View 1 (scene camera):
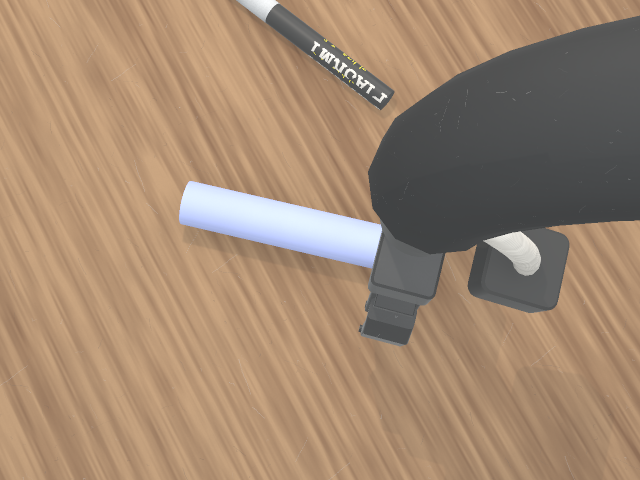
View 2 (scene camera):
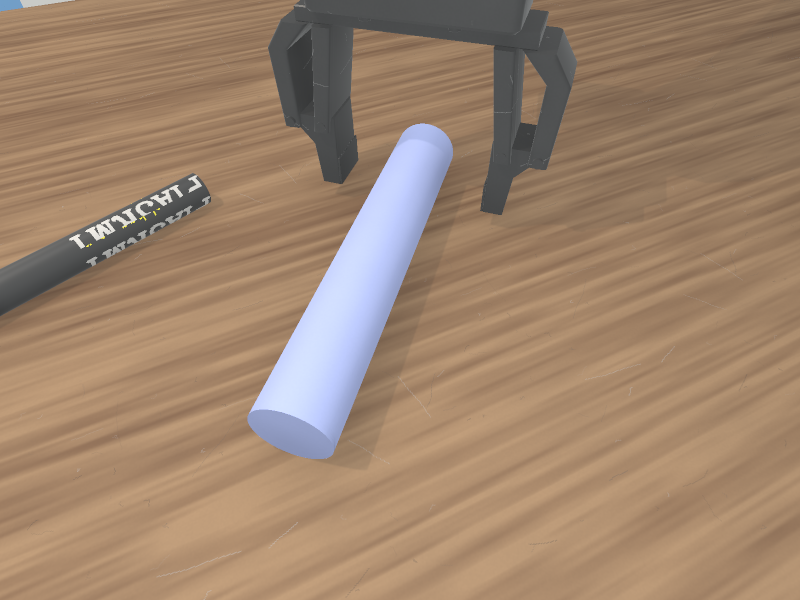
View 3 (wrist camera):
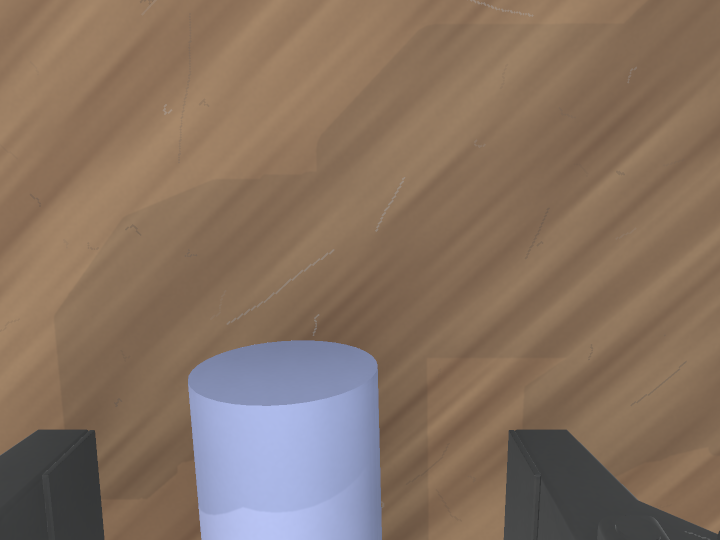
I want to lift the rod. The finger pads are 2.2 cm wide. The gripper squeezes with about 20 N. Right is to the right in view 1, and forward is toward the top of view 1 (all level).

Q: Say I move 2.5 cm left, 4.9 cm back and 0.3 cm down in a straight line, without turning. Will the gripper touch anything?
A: Yes
